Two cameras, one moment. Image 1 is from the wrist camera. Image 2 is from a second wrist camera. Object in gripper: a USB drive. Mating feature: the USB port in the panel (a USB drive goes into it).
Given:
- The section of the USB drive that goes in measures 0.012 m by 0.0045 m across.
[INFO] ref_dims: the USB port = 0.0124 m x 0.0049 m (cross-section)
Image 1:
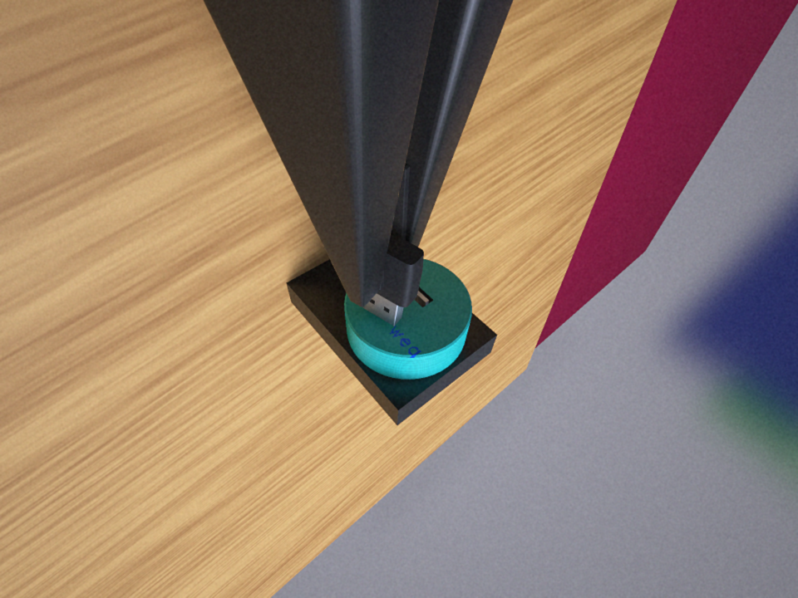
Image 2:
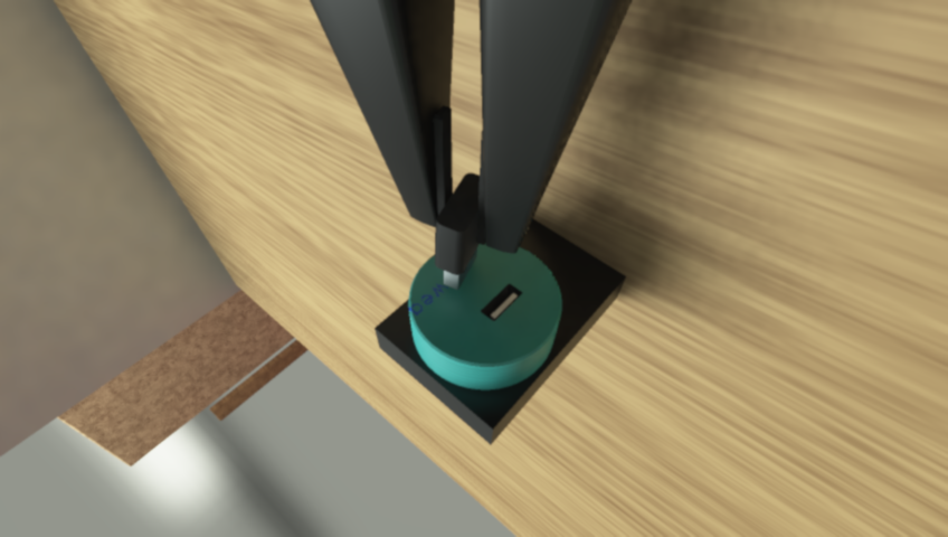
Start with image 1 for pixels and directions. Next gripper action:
Tilt the USB drive's tail end 5° left, pivoting on its tip. Roll it 17° clockwise, as seen from its tail end. Move the USB drive 10.4 mm right and 10.1 mm away from the camera. Then guide it straight in.
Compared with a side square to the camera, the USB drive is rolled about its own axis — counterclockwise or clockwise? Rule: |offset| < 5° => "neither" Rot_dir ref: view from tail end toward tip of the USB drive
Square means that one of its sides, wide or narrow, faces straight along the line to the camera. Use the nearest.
Clockwise
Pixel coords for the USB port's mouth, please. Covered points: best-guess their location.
[415, 292]
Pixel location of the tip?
[382, 312]
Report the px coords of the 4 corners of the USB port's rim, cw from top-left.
[397, 284], [409, 277], [433, 300], [422, 307]
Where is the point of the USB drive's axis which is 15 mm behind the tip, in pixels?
[386, 280]
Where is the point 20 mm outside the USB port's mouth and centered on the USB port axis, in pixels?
[419, 248]
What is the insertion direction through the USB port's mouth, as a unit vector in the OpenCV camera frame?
[-0.02, 0.61, 0.79]
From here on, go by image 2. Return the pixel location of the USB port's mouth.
[501, 301]
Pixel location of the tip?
[460, 270]
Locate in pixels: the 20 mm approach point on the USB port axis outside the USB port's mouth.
[507, 254]
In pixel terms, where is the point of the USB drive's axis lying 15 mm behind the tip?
[462, 238]
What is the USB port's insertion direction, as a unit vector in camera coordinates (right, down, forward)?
[-0.02, 0.61, 0.79]
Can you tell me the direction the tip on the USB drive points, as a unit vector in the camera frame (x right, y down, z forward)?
[-0.06, 0.55, 0.83]
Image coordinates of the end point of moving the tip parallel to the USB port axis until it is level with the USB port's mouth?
[460, 273]
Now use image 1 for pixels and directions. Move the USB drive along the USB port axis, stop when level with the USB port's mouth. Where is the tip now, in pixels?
[382, 315]
